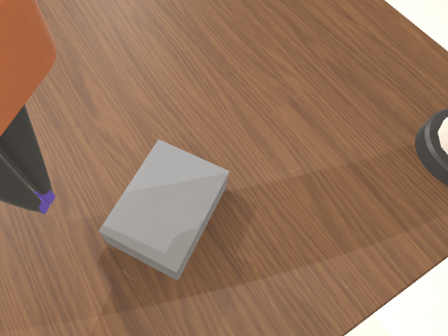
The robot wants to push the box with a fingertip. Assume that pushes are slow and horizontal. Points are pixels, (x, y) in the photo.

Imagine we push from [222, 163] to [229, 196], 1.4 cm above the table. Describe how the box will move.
It slides, and turns clockwise by about 25° (seen from above).
